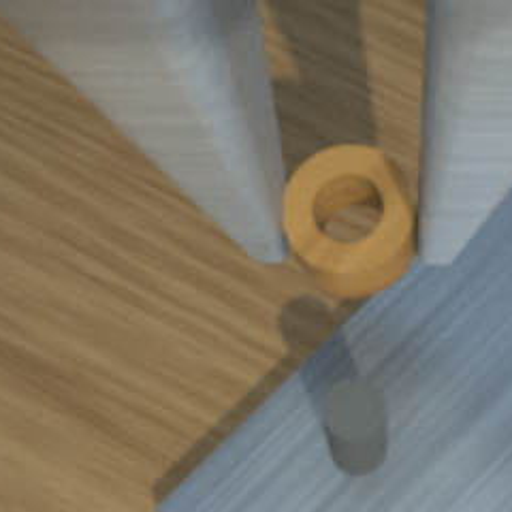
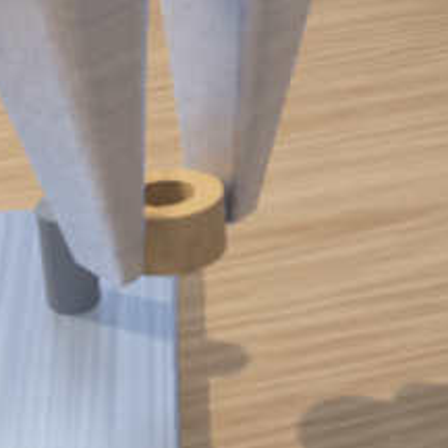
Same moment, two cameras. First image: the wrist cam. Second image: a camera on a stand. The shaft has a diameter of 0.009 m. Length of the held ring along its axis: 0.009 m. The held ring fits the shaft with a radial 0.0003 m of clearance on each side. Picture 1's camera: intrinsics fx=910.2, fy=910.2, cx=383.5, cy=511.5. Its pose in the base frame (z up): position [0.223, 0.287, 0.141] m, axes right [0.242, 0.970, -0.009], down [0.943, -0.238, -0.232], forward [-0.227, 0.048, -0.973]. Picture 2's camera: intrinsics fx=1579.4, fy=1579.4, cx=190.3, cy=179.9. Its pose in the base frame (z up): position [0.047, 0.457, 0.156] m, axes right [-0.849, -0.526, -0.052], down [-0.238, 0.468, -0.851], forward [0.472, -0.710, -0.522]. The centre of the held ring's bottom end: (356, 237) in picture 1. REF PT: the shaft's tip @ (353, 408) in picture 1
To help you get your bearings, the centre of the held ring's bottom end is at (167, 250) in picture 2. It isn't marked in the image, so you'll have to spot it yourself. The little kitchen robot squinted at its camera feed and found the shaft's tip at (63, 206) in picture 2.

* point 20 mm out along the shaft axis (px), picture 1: (346, 349)
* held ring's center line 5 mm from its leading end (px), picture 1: (351, 222)
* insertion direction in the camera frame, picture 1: [0.01, 0.23, 0.97]
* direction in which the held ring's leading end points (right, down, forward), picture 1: [0.09, 0.12, 0.99]
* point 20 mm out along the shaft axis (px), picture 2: (51, 95)
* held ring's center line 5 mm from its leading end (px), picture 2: (165, 219)
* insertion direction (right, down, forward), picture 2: [0.05, 0.85, 0.52]
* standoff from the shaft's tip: 2.7 mm
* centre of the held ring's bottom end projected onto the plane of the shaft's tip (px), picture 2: (168, 265)
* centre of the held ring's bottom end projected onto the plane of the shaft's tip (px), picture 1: (356, 247)
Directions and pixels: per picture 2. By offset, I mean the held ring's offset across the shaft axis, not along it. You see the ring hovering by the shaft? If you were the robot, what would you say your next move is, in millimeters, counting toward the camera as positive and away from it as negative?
-19.2 mm
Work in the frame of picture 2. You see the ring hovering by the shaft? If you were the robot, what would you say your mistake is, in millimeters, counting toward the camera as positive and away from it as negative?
+19.2 mm
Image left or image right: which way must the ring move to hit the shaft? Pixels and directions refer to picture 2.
Image left
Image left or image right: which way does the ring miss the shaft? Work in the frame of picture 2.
Image right
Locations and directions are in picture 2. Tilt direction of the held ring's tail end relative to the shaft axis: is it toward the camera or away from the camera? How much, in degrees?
8° away
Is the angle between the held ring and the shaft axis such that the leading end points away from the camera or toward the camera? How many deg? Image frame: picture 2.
8° toward
